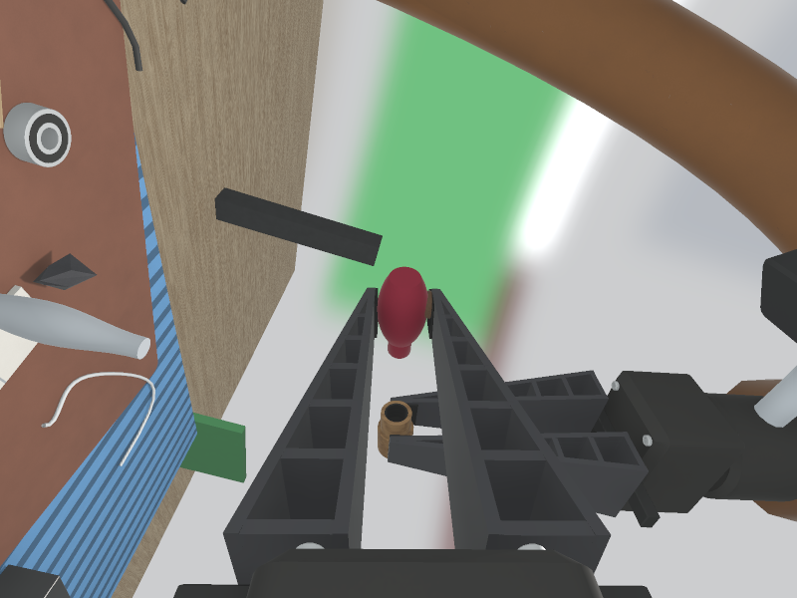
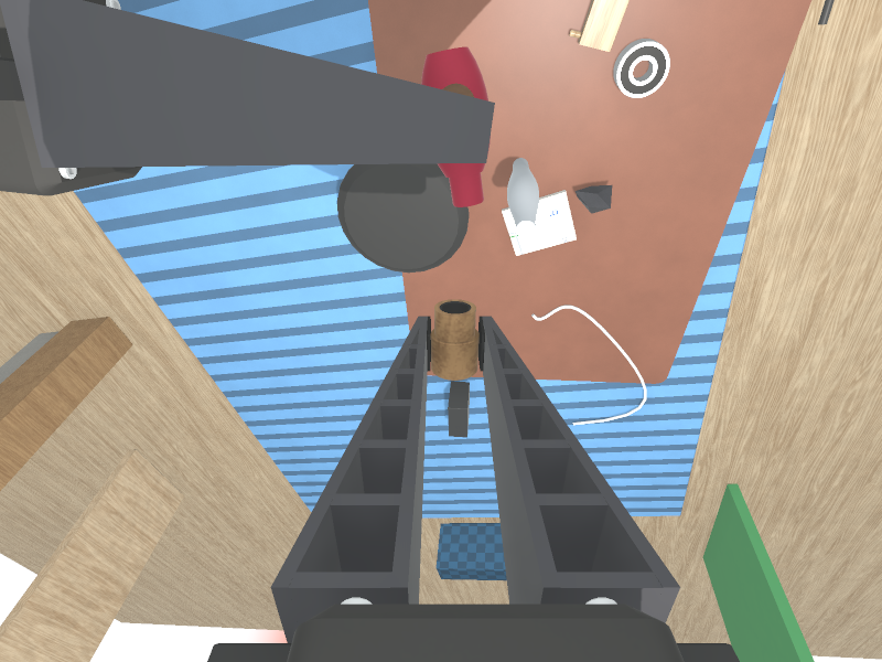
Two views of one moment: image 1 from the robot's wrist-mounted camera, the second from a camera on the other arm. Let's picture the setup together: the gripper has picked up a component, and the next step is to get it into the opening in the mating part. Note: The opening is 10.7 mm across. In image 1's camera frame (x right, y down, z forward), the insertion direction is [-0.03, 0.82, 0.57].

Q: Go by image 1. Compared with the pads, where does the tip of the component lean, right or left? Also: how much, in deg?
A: 2° left
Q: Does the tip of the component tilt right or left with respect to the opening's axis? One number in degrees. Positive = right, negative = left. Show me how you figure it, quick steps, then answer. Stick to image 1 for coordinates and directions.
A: Tip at [399, 349]
30 mm back along its center line: [403, 303]
If it were straight, that would be at [401, 294]
The difference has a component of 1.8 px right
At about 2.47 px/mm, that's 1.8 / 2.47 = 0.7 mm
Its tail end leans asin(0.7 / 30) = 1° that way, so its tip points left
Answer: -1
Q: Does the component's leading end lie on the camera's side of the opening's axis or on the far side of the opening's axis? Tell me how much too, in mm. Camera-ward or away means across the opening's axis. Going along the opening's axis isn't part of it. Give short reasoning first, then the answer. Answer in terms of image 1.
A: Image 1: tip at [399, 349], opening at [396, 412]
Image 2: tip at [468, 203], opening at [455, 307]
Let g be the gap along the axis, d the offset away from image 1's camera, and s the offset to the right in image 1
s ≈ -0.1 mm
In image 1 it looks 27.2 mm out along the axis: 0.64 g + 0.77 d = 27.2
In image 2 it looks 34.6 mm out along the axis: 0.92 g - 0.4 s = 34.6
Solving: g = 37.6 mm, d = 4.1 mm
Answer: 4.1 mm to the far side
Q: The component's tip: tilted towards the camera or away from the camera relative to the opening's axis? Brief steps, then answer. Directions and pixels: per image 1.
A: If it were straight, the component would be seen about 48° from end-on
It's seen about 38° from end-on
Its tail end leans 48 - 38 = 10° towards the camera, so its tip points away from the camera
Answer: away
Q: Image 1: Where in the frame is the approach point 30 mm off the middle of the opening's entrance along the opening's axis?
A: [398, 368]
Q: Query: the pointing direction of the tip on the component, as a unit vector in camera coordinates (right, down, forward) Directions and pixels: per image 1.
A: [-0.05, 0.71, 0.70]
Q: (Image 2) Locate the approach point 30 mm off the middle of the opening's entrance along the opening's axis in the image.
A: [456, 226]
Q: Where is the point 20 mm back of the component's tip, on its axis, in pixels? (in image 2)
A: [459, 138]
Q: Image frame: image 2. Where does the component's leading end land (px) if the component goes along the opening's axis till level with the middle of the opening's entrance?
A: [465, 307]
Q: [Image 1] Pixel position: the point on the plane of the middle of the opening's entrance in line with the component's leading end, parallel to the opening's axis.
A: [396, 406]
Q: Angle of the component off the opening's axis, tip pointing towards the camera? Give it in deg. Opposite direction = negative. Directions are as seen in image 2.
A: -1
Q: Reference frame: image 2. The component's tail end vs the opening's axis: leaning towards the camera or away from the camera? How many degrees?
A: 1° towards
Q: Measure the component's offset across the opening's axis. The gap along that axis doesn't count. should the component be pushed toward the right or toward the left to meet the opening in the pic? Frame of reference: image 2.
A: toward the left
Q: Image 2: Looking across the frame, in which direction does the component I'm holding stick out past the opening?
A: To the right.
